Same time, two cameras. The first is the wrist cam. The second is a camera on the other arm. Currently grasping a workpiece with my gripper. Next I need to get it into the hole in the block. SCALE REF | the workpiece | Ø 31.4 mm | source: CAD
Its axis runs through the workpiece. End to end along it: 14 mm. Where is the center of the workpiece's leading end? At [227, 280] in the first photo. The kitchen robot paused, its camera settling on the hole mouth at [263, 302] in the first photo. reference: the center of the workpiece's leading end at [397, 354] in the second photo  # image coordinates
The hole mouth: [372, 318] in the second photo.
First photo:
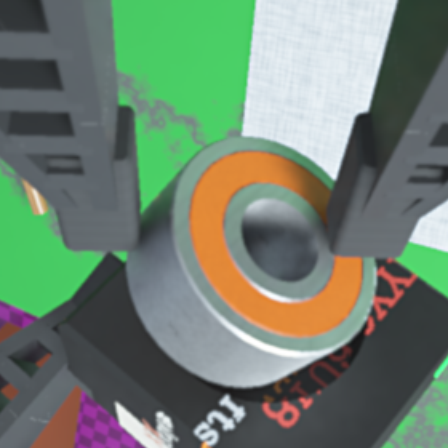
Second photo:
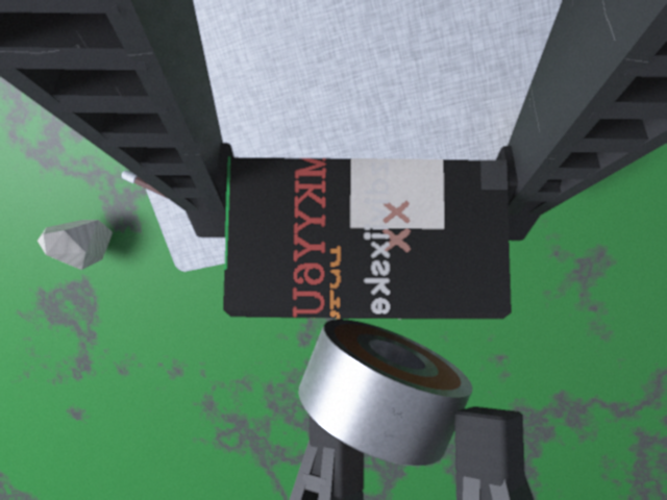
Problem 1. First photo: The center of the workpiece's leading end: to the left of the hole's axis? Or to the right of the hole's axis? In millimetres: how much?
5.8 mm left

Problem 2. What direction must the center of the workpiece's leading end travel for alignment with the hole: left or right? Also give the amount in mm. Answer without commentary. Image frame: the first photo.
5.8 mm right

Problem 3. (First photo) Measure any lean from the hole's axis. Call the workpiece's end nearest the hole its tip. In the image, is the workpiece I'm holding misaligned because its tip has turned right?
No

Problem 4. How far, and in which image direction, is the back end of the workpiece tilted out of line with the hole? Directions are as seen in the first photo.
26° to the right
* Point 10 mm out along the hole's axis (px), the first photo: [270, 272]
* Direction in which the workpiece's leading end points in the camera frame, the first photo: [-0.47, 0.38, 0.80]
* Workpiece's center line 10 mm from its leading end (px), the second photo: [378, 398]
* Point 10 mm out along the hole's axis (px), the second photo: [372, 367]
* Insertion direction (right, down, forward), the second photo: [0.01, -0.99, 0.13]
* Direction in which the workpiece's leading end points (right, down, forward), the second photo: [0.36, -0.92, -0.15]
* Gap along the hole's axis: 7.0 mm
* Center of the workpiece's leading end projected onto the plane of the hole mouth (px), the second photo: [397, 318]
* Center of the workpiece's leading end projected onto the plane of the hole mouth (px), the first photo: [224, 301]

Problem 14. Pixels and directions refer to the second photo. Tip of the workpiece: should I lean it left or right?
Left.

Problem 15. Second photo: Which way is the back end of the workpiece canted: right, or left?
It's canted left.

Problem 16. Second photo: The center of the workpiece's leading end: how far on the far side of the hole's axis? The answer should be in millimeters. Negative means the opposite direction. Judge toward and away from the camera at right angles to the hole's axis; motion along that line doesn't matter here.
-3.3

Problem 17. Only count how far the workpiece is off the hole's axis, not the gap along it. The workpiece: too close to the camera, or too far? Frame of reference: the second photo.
Too close
